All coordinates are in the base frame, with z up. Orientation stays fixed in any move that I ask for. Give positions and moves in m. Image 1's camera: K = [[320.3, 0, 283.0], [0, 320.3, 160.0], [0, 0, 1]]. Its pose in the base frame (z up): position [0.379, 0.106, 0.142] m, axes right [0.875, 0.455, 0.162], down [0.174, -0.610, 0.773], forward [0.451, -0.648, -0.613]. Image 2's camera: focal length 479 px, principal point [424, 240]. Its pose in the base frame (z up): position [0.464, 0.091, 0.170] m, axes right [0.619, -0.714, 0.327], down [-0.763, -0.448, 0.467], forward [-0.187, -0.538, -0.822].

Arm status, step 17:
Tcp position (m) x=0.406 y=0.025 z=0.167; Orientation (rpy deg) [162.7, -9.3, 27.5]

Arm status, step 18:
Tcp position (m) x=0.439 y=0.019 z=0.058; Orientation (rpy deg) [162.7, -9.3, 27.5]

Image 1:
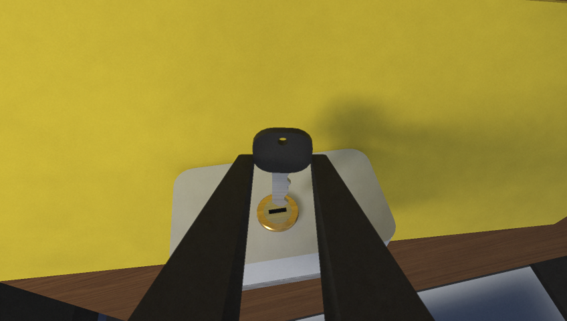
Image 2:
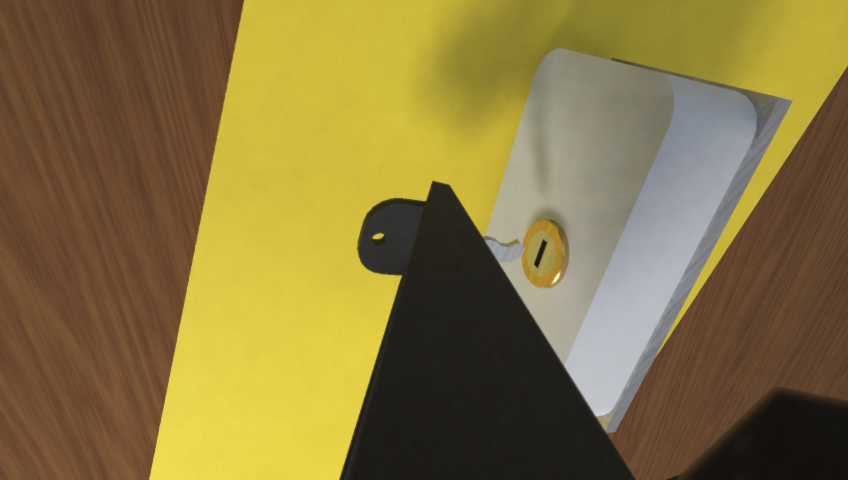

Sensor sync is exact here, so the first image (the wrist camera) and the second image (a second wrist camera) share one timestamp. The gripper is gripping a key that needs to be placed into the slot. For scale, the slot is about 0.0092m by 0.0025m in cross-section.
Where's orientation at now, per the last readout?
[162.7, -9.3, 27.5]
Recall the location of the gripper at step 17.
x=0.406 y=0.025 z=0.167
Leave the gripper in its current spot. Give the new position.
x=0.439 y=0.019 z=0.058
